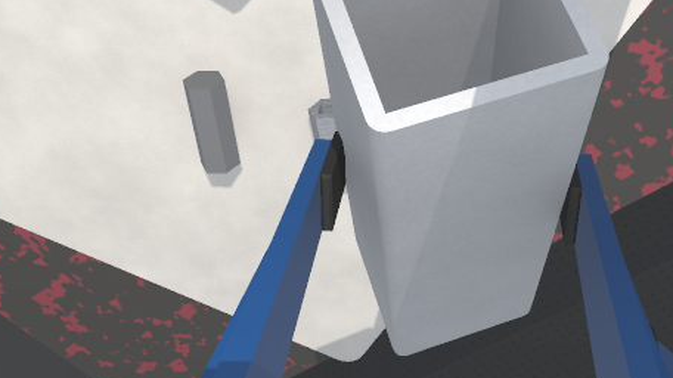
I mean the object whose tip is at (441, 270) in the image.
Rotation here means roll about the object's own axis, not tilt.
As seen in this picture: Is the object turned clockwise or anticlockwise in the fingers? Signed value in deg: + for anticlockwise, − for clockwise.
+22
